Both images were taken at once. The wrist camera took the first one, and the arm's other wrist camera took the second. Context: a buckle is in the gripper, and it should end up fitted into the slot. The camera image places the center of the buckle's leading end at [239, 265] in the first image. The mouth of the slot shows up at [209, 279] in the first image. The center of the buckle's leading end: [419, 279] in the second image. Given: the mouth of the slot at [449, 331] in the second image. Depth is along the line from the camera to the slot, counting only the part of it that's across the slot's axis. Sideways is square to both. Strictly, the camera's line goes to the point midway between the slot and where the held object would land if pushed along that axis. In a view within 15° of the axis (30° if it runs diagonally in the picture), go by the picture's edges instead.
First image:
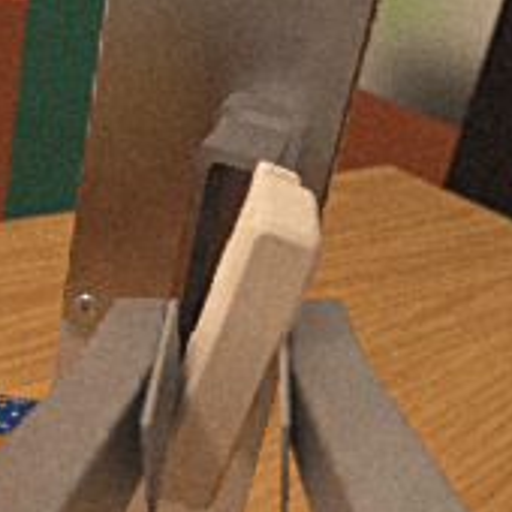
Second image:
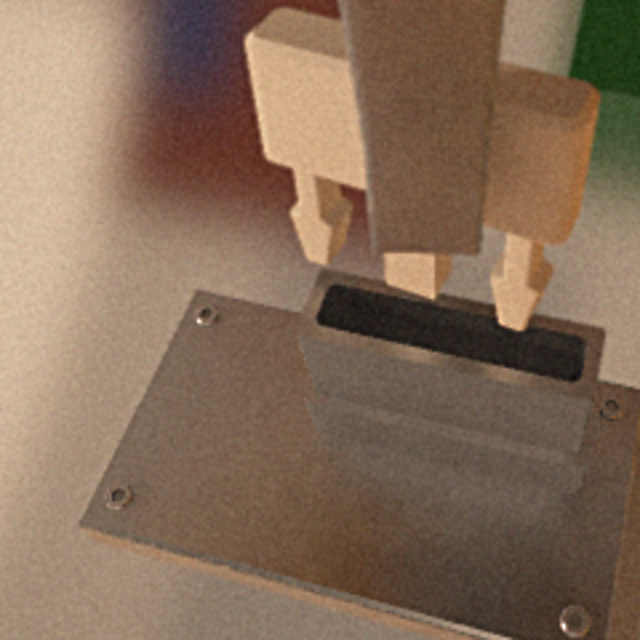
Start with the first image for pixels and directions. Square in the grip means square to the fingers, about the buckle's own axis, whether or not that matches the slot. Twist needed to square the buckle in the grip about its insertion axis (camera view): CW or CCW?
CCW
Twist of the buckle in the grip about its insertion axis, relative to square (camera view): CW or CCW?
CW
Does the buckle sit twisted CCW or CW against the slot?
It sits twisted 8° CW.
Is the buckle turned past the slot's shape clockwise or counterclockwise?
clockwise
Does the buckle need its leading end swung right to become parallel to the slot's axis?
yes
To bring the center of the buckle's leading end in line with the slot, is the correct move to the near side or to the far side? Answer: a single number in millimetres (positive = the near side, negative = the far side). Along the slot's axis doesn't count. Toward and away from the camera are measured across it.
-6.8
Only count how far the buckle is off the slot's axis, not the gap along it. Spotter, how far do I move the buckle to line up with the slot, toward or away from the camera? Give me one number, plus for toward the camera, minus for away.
-6.8 mm
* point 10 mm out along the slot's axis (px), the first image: [195, 303]
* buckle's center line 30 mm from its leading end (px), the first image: [232, 352]
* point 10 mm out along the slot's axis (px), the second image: [448, 294]
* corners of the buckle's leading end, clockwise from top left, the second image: [325, 232], [537, 300], [523, 331], [305, 258]
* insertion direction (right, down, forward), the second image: [0.03, 0.57, 0.82]
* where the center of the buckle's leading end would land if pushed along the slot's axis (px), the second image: [420, 295]
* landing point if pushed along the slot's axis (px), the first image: [244, 255]
